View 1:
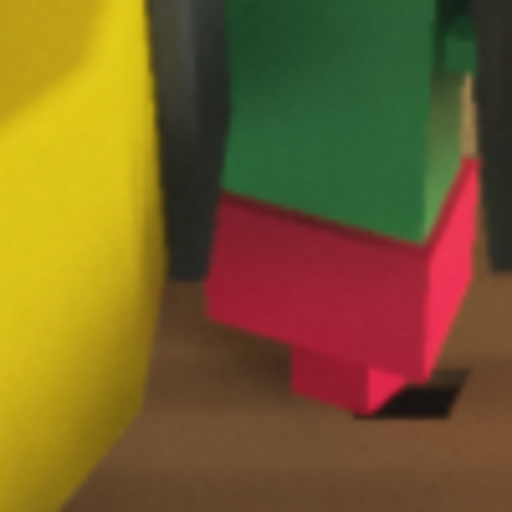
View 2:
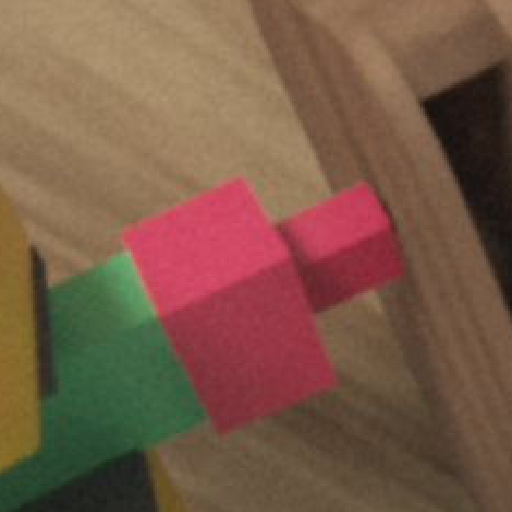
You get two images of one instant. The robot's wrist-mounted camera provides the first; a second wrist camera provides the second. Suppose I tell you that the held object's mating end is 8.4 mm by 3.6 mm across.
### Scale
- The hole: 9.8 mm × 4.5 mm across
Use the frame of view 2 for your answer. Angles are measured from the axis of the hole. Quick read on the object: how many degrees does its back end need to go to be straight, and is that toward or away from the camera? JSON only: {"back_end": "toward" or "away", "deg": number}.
{"back_end": "away", "deg": 2.3}
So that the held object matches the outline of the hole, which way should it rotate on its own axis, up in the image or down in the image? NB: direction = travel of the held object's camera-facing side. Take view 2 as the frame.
Up
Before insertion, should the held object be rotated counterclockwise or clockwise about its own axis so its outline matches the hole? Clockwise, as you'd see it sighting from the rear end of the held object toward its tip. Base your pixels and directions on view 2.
Counterclockwise
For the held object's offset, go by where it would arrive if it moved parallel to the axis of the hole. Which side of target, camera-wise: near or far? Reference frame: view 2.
Far.
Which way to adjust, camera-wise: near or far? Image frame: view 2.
Near.
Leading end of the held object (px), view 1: (338, 385)
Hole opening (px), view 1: (400, 393)
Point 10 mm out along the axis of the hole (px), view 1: (401, 276)
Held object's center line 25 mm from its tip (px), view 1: (345, 82)
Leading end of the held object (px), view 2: (387, 234)
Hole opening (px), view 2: (374, 186)
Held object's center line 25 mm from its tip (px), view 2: (80, 377)
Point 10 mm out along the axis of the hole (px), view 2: (247, 247)
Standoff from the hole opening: 0.4 mm
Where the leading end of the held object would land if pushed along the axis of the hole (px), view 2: (393, 232)
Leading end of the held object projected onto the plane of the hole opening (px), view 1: (338, 390)
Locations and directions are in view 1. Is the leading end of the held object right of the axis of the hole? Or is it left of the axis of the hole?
Left
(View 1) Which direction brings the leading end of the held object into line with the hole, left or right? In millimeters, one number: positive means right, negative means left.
+4.1
